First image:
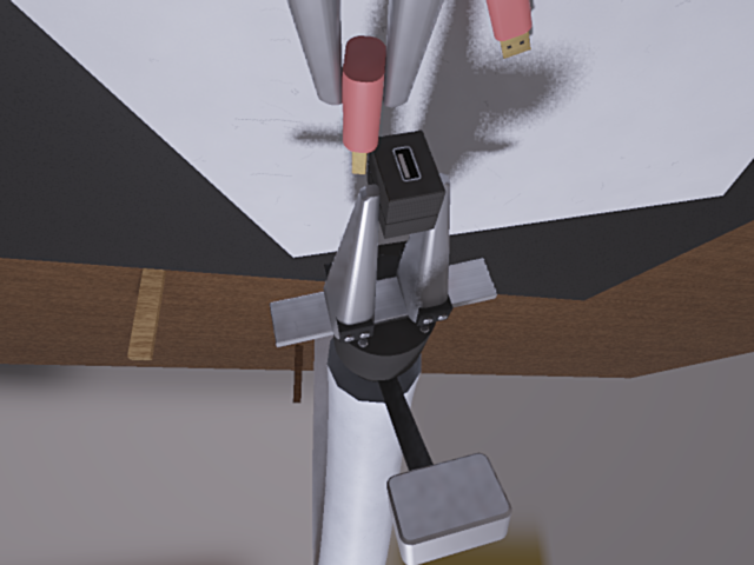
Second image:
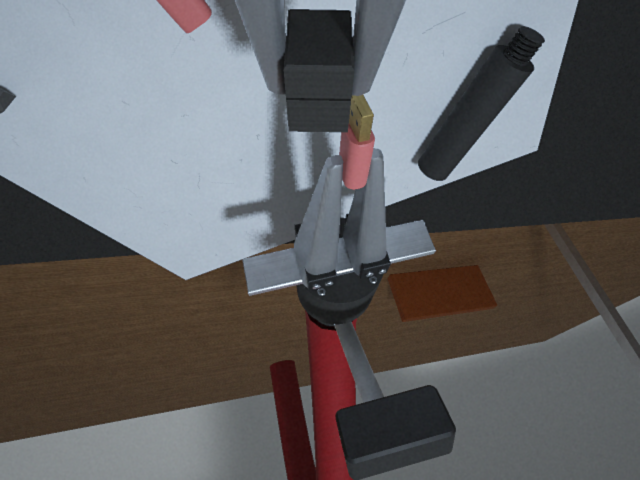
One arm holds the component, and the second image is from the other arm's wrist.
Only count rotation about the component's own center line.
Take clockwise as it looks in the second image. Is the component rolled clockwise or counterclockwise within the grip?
Counterclockwise
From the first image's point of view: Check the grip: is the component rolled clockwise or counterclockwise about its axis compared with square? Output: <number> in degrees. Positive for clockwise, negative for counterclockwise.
3
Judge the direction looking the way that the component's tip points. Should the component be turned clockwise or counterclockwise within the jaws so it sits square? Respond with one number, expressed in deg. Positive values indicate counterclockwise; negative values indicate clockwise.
3
